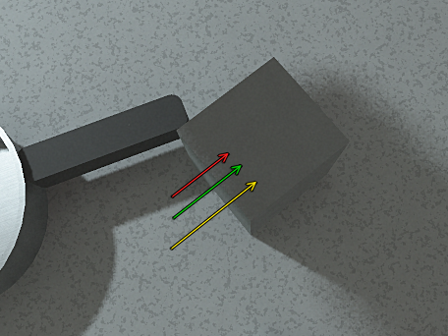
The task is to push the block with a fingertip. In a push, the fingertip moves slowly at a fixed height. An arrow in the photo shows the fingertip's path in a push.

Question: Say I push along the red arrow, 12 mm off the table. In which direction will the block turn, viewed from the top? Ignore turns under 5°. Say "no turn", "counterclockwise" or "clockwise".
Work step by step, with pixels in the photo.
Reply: The push goes from (172, 196) to (227, 154).
In the photo, it goes mostly right.
The center of mass is at (261, 155). Projected to the push's height, it's at (260, 164).
The push's line passes above the center of mass.
Pushing right, above the center of mass, turns it clockwise.
Answer: clockwise
